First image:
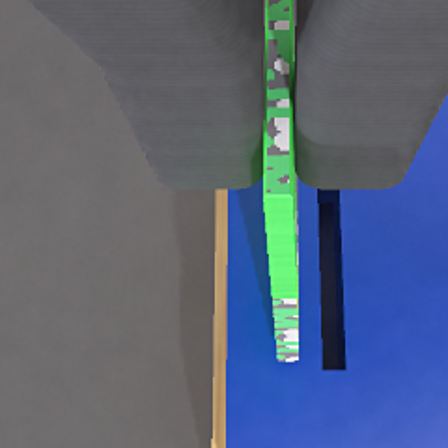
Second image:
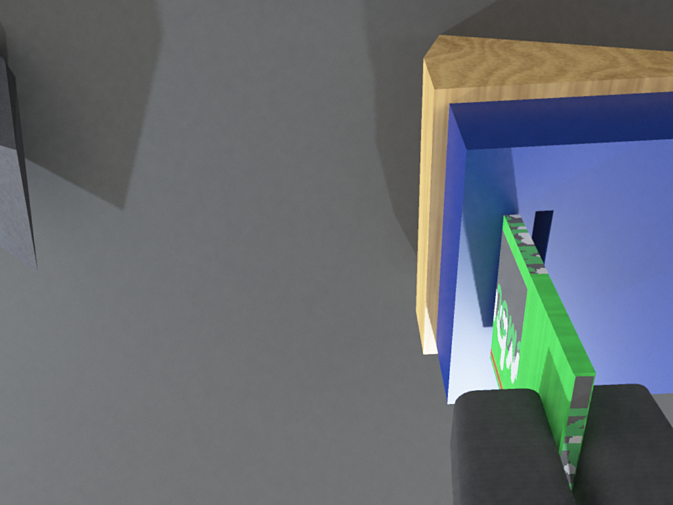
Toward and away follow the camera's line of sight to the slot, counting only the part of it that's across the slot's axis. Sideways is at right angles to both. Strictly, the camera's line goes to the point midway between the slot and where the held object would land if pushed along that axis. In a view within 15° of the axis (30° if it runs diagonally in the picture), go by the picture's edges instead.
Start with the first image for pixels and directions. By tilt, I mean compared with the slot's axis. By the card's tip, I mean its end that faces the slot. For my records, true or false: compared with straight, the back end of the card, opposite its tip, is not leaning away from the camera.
False

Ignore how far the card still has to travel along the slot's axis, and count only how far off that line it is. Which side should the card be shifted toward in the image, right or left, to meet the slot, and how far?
Right, 4.5 mm

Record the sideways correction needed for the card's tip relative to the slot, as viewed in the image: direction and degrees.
Left, 2°

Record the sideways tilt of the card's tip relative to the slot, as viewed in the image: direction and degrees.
Right, 2°

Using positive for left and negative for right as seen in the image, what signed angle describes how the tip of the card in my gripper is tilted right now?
-2°
